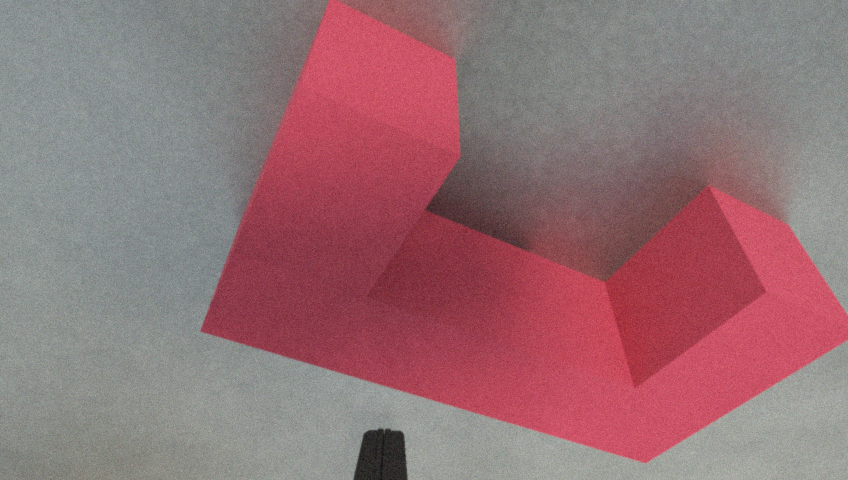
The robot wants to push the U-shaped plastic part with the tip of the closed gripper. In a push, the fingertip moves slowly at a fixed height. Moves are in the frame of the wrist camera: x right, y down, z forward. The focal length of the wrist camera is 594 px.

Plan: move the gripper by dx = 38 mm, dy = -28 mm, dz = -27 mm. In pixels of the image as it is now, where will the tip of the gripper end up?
[625, 315]

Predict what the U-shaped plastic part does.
It slides, and turns counterclockwise by about 30° (seen from above).

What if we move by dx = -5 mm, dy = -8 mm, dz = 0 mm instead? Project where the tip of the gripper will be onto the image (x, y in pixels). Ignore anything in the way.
[360, 399]
